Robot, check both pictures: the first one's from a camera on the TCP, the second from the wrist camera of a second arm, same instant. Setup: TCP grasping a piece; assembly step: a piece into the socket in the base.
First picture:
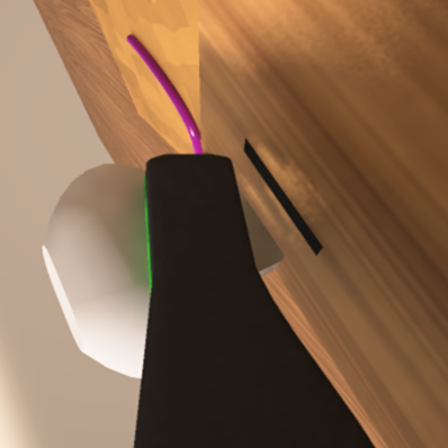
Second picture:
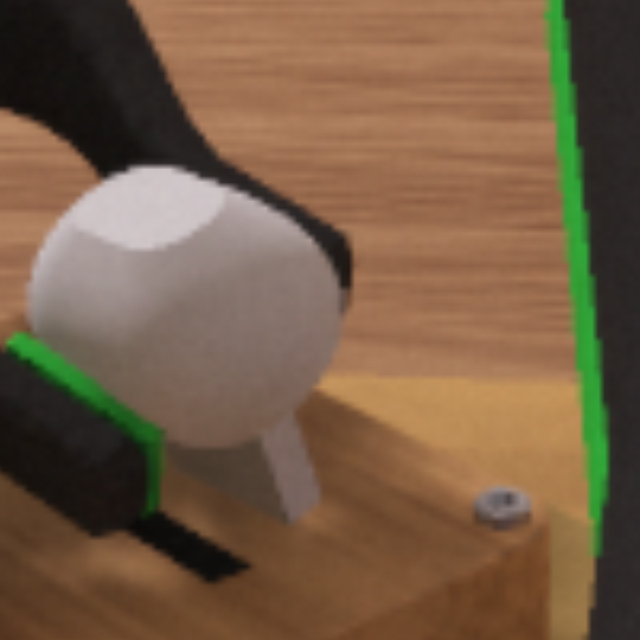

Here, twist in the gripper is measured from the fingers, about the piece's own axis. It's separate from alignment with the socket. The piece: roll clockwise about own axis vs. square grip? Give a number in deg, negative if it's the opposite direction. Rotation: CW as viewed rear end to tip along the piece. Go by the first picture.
9
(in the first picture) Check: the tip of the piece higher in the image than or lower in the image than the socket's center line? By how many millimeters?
0 mm
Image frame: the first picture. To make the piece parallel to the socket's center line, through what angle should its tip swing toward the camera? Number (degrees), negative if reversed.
15
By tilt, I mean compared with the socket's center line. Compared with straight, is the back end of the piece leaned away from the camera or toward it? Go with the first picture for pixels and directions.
Toward the camera
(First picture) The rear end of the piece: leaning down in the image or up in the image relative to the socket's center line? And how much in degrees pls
Up, 4°
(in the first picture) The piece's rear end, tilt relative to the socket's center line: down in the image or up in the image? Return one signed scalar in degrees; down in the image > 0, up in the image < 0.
-4
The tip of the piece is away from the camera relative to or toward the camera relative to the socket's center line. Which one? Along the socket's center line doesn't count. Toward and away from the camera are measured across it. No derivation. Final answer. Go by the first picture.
Away
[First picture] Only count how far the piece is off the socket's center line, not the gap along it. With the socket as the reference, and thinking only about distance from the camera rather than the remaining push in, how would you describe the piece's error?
Further from the camera than the target
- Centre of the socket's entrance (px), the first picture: [279, 194]
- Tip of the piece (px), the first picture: [248, 213]
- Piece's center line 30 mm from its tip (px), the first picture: [83, 287]
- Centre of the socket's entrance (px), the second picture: [172, 539]
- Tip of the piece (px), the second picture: [246, 484]
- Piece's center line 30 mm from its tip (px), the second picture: [158, 236]
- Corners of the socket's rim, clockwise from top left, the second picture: [95, 513], [136, 496], [254, 566], [211, 585]
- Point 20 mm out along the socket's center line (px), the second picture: [155, 355]
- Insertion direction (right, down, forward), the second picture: [0.03, 0.92, 0.39]
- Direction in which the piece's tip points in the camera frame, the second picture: [0.23, 0.81, 0.54]
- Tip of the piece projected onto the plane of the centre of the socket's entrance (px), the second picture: [248, 517]
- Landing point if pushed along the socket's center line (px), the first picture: [267, 203]
